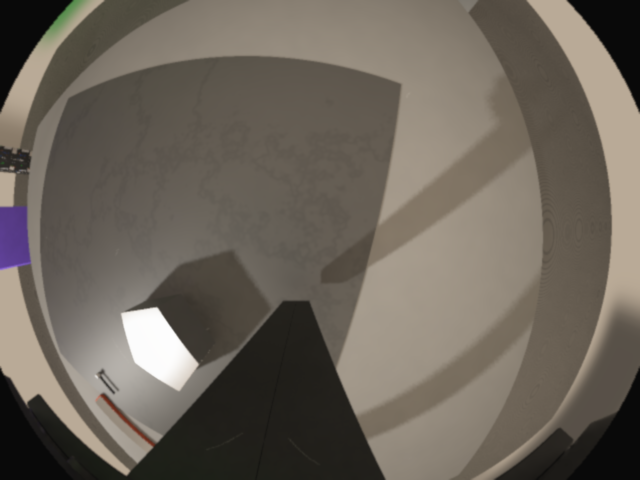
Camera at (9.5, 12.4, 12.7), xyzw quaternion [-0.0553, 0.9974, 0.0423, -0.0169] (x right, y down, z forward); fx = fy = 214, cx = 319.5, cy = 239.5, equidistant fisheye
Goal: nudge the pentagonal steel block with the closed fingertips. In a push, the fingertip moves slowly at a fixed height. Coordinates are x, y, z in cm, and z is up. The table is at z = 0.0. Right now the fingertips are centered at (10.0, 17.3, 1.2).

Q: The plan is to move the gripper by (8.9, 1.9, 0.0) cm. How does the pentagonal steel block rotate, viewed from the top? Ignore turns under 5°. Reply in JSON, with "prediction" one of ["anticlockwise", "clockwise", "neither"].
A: {"prediction": "anticlockwise"}

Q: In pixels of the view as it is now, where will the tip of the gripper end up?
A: (169, 308)

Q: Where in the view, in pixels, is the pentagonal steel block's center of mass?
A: (165, 341)

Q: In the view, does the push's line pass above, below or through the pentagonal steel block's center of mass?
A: Above it
